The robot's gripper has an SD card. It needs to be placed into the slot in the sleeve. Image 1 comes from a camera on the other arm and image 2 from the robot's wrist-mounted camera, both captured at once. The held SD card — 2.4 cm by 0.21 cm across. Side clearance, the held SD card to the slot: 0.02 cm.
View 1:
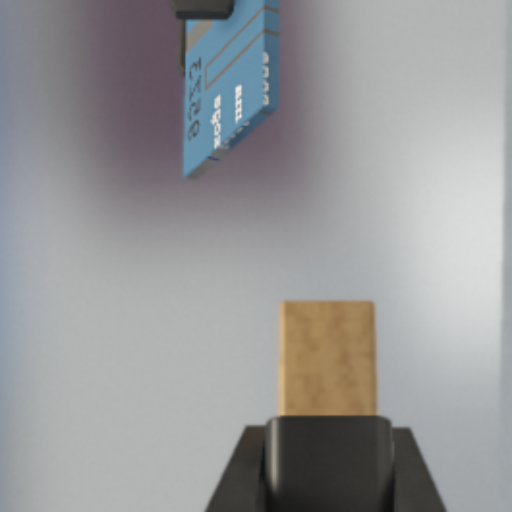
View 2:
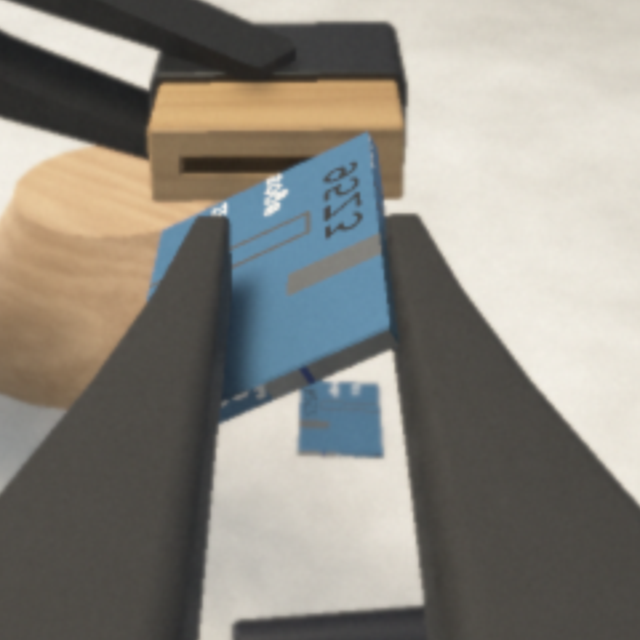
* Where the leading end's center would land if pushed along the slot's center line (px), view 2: (273, 80)

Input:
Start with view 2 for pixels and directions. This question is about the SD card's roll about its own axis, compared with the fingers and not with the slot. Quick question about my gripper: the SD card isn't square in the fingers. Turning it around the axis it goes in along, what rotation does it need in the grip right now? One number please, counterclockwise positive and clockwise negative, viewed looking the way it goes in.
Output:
-28°

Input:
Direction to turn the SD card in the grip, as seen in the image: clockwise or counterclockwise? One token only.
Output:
clockwise
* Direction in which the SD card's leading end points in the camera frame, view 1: [0.03, 0.95, -0.31]
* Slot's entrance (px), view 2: (276, 165)
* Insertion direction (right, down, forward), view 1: [0.02, 0.95, -0.31]

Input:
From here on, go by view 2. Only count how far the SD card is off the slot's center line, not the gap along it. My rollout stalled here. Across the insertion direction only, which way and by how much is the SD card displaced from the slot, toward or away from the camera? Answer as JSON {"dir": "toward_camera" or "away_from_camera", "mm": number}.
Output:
{"dir": "toward_camera", "mm": 11.9}

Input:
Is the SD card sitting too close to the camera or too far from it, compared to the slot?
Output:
Too close
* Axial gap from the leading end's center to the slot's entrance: 27.0 mm

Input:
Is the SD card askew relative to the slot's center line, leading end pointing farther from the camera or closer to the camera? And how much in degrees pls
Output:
0°
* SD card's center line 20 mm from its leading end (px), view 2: (260, 304)
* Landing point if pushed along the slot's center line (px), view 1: (225, 342)
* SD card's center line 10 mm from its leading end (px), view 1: (229, 76)
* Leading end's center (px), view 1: (228, 145)

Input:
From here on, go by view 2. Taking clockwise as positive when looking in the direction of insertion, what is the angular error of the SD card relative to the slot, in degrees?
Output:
-28°
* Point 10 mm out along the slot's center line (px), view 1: (321, 268)
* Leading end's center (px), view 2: (267, 189)
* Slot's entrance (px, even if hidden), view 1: (322, 343)
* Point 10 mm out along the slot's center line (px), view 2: (275, 205)

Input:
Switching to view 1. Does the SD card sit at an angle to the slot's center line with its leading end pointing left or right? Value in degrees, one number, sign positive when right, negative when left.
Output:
0
